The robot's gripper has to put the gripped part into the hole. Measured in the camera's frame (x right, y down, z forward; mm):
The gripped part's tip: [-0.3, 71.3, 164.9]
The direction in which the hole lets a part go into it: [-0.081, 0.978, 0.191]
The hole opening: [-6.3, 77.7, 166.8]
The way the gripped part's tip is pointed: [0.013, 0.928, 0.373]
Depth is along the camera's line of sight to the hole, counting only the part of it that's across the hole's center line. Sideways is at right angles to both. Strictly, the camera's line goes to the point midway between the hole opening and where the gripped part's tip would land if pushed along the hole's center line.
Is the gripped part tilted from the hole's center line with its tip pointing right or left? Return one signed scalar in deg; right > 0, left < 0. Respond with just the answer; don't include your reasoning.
5
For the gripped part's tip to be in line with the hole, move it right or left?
Left
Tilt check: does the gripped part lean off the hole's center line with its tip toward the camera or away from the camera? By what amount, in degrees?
Away, 11°
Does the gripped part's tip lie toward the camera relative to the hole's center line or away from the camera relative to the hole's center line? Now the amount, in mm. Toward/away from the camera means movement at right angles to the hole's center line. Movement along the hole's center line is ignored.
Toward, 0.5 mm
